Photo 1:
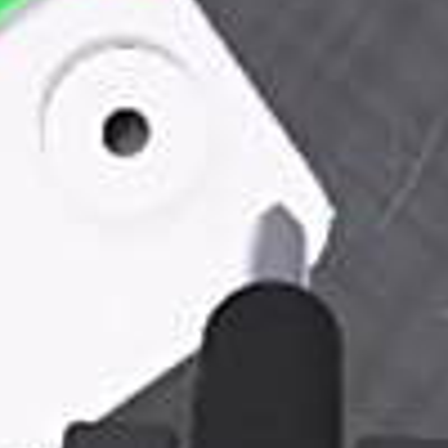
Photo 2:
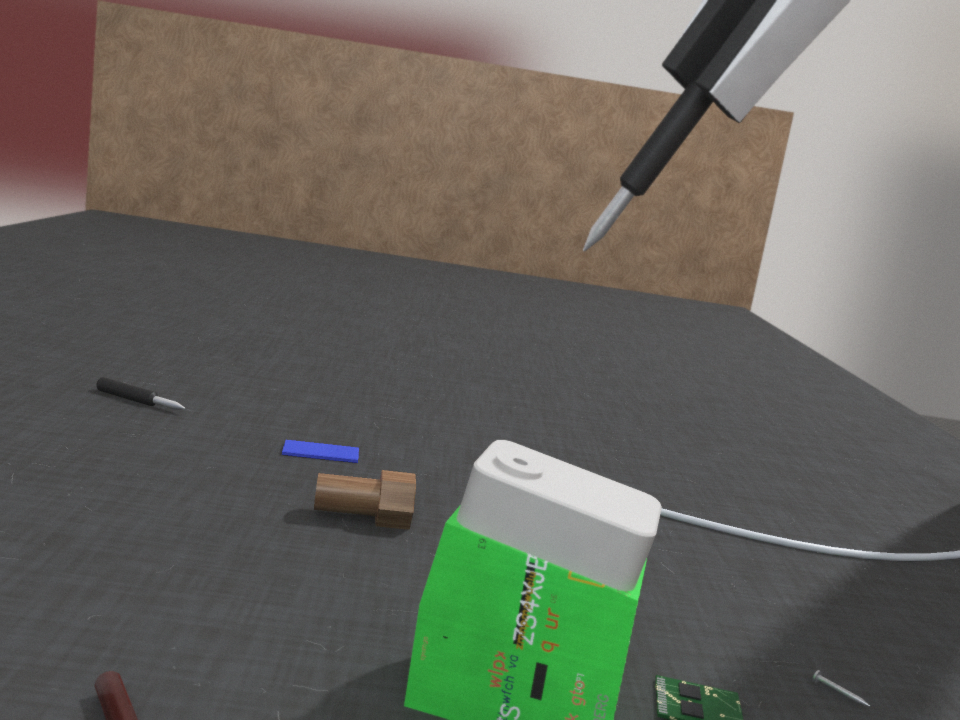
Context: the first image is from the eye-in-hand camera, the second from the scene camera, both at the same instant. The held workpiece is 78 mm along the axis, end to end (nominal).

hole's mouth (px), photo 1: (125, 132)
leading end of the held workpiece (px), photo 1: (278, 205)
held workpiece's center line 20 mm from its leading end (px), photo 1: (273, 298)
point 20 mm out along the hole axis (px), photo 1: (150, 150)
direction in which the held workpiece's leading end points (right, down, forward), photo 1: [0.13, -0.42, 0.90]
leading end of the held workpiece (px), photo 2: (583, 251)
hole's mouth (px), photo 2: (520, 461)
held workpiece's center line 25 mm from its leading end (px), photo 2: (625, 194)
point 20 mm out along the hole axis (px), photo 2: (536, 415)
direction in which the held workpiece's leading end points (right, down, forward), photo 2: [-0.58, 0.79, 0.21]
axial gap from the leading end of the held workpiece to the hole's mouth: 85.2 mm
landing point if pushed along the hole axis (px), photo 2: (513, 459)
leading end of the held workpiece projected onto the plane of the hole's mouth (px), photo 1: (139, 113)

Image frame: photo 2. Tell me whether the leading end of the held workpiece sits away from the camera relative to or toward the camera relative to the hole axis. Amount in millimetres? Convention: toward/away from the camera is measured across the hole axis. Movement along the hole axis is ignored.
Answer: 0.6 mm toward

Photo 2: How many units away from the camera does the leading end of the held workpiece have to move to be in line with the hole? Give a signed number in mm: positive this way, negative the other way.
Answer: 0.6

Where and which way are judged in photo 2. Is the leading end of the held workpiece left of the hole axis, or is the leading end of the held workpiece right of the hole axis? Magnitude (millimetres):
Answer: 2.7 mm left

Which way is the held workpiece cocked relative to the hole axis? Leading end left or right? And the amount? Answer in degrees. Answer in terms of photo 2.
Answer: 18.2° left

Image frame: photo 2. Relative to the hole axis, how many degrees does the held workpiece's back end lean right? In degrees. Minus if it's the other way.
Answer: 18.2

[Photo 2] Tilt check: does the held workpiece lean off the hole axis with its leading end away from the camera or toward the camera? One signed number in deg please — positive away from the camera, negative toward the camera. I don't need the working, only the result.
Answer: -3.3

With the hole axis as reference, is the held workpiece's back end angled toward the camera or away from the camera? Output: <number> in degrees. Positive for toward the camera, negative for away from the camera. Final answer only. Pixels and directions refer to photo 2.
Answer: -3.3
